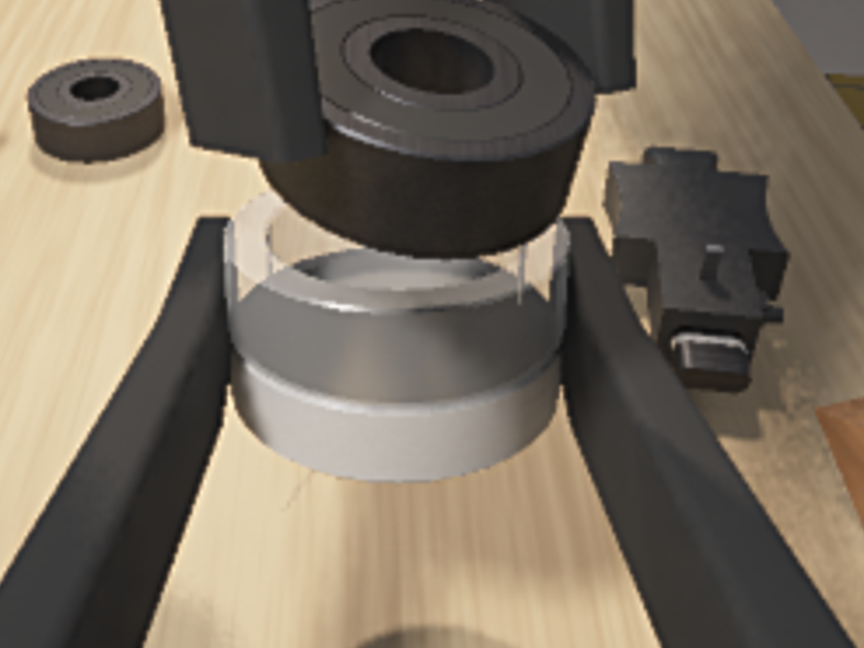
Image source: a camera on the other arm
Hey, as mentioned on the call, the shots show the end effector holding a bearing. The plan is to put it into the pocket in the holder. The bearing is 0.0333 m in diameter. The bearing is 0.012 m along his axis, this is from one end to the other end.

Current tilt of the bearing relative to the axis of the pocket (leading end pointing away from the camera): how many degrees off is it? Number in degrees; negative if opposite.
14
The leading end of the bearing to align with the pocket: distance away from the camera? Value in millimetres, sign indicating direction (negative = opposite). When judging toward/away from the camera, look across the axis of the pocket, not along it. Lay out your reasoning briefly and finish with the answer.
Leading end at (413, 155), pocket at (396, 228)
Gap along the axis ≈ 18.9 mm
Pushed straight in, it lands at (411, 315)
Its miss has a component of 87.0 px closer to the camera
Scale that way ≈ 3.69 px/mm
Offset = 87.0 / 3.69 = 23.6 mm
Final answer: 23.6
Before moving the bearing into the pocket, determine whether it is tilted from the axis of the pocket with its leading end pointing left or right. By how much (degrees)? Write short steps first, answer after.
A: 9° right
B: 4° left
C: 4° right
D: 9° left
Leading end at (413, 155)
10 mm back along its center line: (429, 74)
If it were straight, that would be at (414, 63)
The difference has a component of 14.8 px right
At about 9.92 px/mm, that's 14.8 / 9.92 = 1.5 mm
Its tail end leans asin(1.5 / 10) = 9° that way, so its leading end points left
Final answer: D
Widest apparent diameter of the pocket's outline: 260 px
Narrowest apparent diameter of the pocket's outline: 107 px
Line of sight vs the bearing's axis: 56°
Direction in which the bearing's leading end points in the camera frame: [-0.14, 0.82, 0.56]
